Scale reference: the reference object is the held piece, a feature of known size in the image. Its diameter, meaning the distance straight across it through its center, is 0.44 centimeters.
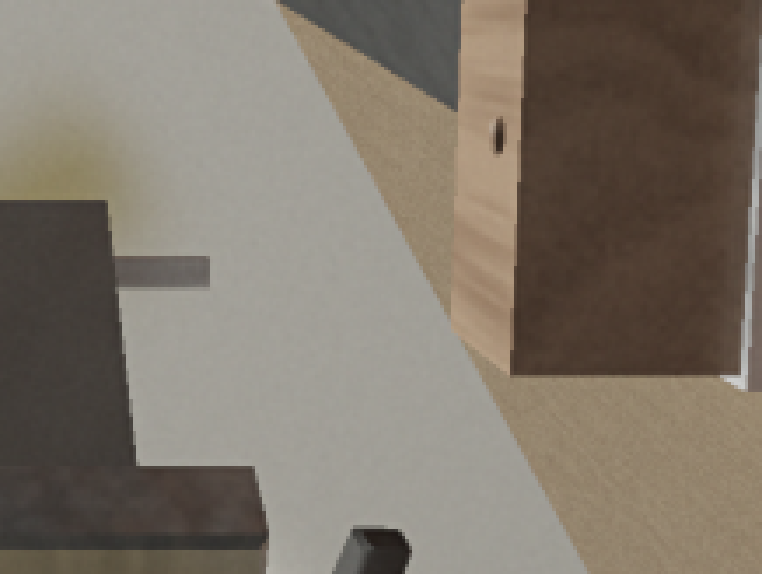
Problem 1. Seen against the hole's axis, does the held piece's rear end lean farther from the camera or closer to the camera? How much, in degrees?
Unclear from this view: probably between 22.0° closer and 7.0° farther. I'd look again from closer, or from another side.
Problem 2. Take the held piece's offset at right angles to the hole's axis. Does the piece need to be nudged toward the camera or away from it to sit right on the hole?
Away from it
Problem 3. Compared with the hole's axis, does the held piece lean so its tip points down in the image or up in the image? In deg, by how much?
0.0°
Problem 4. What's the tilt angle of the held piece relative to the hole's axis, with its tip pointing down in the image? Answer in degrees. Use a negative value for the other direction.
0.0
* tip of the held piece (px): (208, 272)
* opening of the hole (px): (497, 134)
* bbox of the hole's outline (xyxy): [490, 116, 504, 153]
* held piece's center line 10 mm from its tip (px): (131, 272)
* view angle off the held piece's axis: 82.2°
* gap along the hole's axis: 48.0 mm
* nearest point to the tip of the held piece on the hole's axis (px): (182, 134)
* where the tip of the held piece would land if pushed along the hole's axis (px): (575, 272)
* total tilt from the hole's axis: 0.0°
